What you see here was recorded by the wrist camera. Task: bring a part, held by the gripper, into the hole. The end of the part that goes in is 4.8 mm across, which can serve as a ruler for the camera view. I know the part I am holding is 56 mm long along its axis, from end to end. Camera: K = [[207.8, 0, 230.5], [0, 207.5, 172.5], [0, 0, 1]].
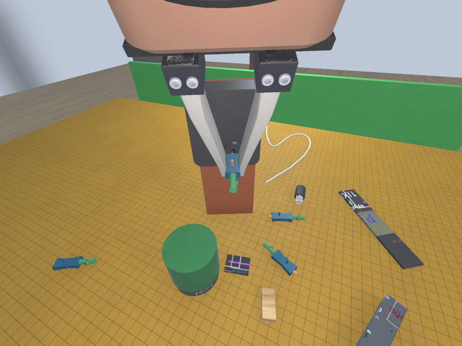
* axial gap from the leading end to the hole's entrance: 7.9 mm
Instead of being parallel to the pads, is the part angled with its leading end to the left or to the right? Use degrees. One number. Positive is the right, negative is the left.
0
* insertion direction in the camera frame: [-0.01, -0.62, 0.78]
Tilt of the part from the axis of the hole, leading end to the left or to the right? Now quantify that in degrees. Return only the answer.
0°
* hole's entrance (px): [233, 151]
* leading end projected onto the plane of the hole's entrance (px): [231, 150]
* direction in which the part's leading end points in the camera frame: [-0.01, -0.62, 0.78]
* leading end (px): [232, 153]
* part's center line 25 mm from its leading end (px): [232, 168]
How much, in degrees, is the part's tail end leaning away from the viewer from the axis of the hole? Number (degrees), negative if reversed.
0
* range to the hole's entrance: 23.0 cm
